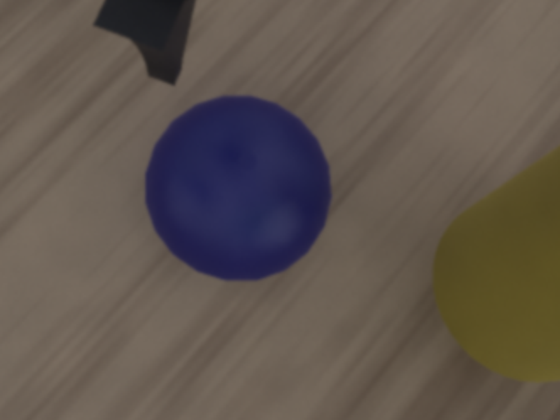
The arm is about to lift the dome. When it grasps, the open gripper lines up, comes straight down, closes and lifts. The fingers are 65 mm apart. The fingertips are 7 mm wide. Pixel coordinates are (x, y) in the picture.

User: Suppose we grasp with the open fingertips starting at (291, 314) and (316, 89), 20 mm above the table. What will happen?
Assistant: It slips out as the fingers close.
